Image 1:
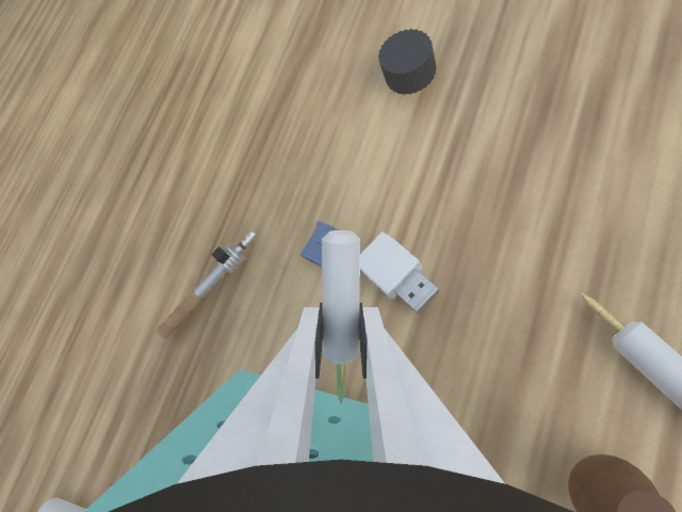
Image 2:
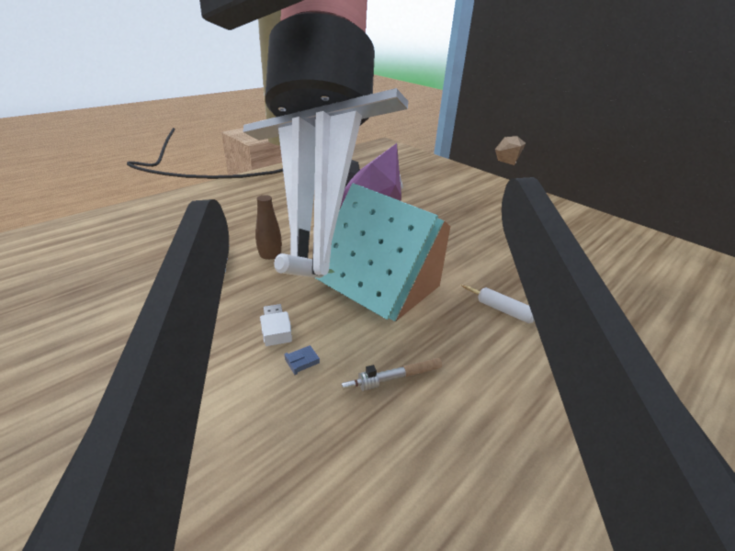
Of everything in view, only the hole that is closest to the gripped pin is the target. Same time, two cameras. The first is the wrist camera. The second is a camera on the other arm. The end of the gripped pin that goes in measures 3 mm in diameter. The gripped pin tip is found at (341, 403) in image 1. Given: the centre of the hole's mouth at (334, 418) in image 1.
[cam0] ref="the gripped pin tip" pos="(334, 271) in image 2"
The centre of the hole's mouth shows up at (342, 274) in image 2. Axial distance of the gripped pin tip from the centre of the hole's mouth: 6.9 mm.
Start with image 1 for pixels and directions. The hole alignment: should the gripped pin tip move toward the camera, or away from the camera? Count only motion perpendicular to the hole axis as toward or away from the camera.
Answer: away

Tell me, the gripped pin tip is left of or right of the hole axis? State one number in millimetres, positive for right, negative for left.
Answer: 2.3

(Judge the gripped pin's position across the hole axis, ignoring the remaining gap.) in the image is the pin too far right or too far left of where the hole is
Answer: too far right

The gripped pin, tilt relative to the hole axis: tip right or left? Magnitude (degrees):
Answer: 0°

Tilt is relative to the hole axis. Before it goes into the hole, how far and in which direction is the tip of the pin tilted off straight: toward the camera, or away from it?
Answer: 5° toward the camera

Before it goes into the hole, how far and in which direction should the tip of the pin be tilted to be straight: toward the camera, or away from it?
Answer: 5° away from the camera
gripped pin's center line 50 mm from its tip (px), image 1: (341, 257)
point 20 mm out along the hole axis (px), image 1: (333, 368)
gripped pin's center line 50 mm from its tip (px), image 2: (287, 264)
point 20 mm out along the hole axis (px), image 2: (326, 269)
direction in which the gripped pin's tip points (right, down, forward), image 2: [0.49, 0.08, 0.86]
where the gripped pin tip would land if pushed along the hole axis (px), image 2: (339, 273)
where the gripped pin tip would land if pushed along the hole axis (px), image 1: (341, 420)

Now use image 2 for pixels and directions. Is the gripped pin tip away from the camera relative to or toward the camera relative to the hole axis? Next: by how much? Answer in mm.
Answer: away, 2.5 mm
